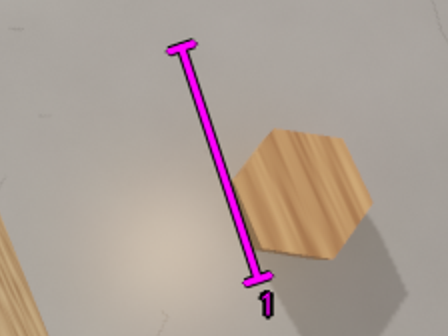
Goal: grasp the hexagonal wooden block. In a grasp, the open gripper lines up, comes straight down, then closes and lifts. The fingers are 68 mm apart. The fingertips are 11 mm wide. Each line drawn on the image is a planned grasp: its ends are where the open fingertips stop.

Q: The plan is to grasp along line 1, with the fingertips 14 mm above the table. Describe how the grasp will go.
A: A finger catches its edge, and pushes it aside.
